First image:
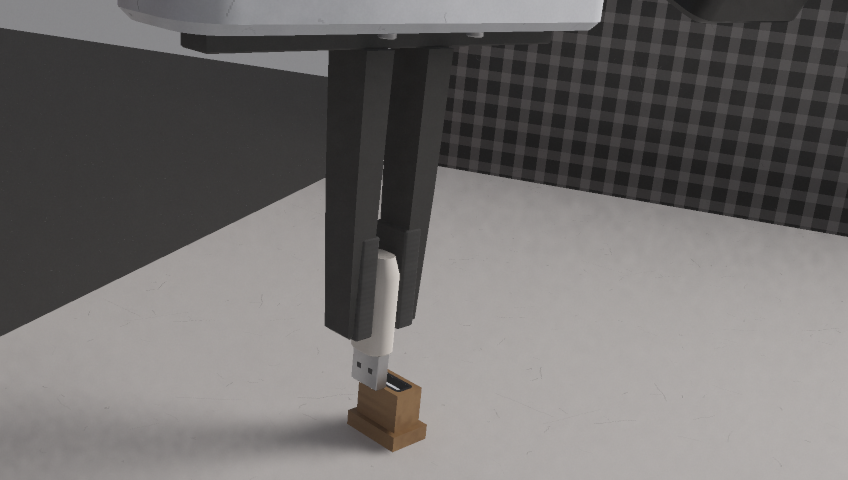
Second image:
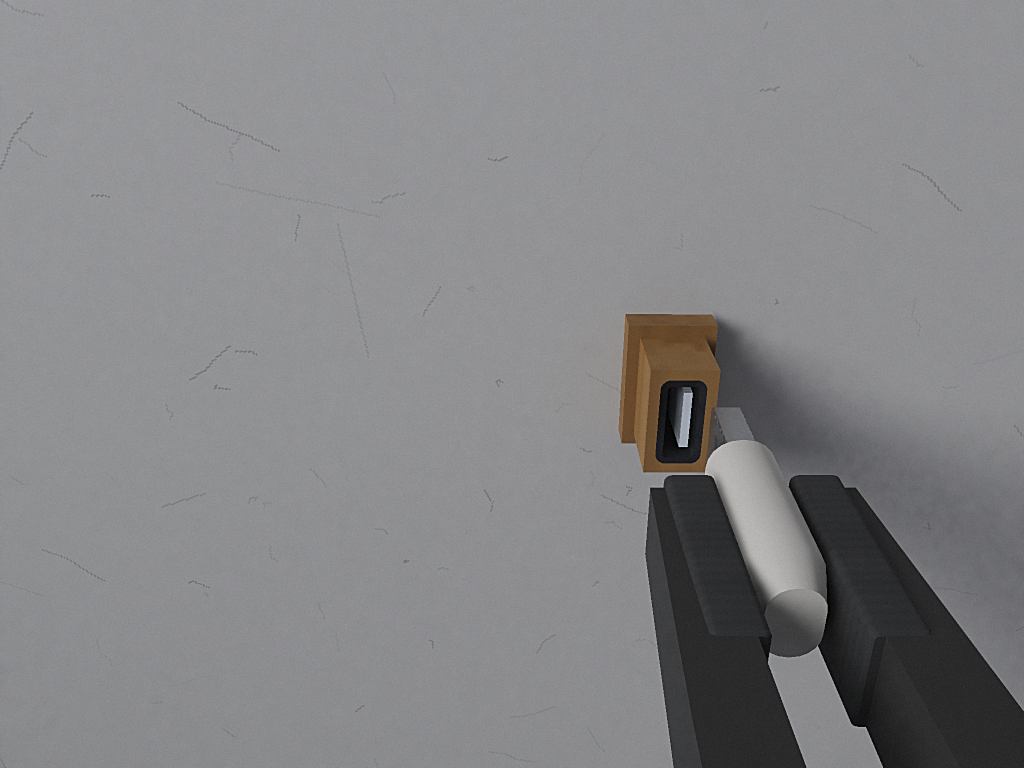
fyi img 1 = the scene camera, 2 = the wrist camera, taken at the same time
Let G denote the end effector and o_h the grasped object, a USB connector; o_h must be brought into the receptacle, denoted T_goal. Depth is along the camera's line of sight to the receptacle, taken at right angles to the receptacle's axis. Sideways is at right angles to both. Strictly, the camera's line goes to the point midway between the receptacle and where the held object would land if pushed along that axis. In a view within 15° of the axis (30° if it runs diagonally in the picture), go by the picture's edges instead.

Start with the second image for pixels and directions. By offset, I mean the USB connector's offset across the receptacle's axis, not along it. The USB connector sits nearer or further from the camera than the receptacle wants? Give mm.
Further, 5 mm.

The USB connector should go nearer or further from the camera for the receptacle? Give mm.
Nearer, 5 mm.

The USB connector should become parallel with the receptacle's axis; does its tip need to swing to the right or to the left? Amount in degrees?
1° left

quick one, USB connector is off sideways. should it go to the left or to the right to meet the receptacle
to the left

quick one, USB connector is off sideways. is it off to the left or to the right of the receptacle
to the right

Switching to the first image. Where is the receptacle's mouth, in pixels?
(390, 381)

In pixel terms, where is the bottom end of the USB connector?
(368, 382)

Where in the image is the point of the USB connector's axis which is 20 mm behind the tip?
(373, 324)

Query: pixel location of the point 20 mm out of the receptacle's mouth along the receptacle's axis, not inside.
(395, 323)

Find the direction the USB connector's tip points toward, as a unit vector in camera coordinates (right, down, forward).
[-0.10, 0.95, 0.30]

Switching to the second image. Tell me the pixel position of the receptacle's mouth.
(680, 422)

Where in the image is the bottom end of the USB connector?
(722, 440)

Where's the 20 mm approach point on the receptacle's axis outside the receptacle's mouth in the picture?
(704, 491)

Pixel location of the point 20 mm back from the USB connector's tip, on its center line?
(749, 511)

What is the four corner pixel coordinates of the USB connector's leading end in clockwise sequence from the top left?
(711, 406), (740, 406), (732, 473), (704, 473)

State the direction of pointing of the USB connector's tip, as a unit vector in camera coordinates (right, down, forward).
[0.01, -0.44, 0.90]

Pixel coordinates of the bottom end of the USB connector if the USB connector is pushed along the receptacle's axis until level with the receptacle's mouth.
(721, 439)

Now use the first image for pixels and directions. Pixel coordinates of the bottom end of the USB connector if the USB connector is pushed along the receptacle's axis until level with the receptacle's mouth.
(368, 382)
